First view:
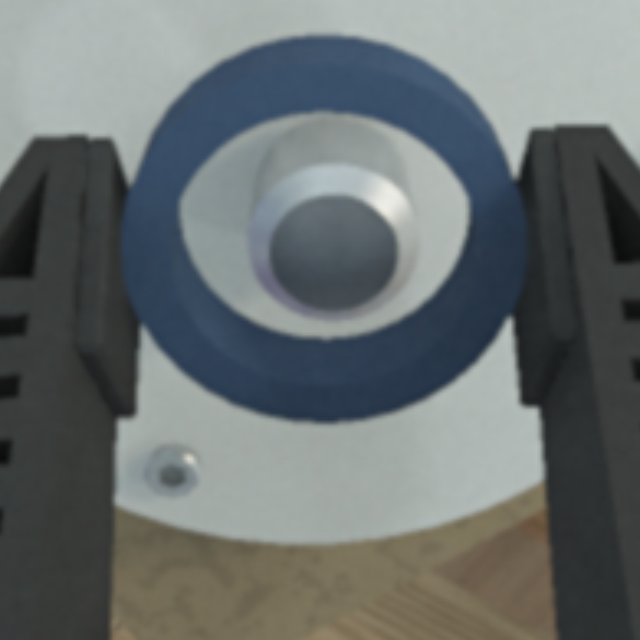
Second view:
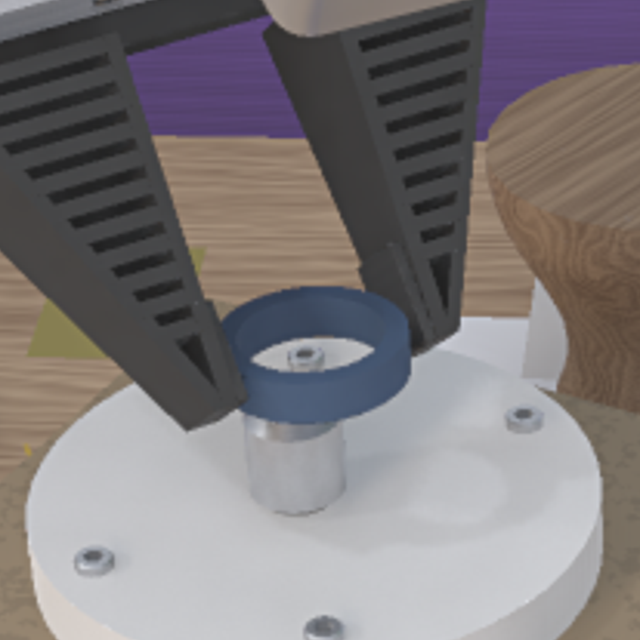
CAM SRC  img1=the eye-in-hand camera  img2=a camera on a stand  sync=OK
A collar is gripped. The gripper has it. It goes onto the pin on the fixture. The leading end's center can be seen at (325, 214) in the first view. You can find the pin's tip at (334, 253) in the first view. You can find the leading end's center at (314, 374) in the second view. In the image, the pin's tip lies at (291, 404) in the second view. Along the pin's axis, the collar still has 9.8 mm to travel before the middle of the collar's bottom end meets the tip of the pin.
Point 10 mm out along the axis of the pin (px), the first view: (335, 304)
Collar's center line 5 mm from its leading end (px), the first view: (324, 242)
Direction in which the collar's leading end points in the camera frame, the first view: [-0.02, -0.42, 0.91]
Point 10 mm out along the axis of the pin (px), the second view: (287, 350)
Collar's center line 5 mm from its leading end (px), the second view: (311, 346)
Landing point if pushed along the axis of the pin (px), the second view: (318, 426)
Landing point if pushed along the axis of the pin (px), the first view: (324, 171)
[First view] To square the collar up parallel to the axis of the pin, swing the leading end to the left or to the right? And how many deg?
Left, 0.4°
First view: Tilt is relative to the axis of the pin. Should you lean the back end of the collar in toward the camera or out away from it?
toward
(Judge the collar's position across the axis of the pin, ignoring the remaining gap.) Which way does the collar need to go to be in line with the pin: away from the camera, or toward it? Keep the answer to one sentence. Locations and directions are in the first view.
It needs to go away from the camera.
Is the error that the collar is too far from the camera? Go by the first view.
No
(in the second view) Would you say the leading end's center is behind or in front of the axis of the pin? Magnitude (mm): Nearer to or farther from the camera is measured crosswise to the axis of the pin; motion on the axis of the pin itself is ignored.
In front, 6.9 mm
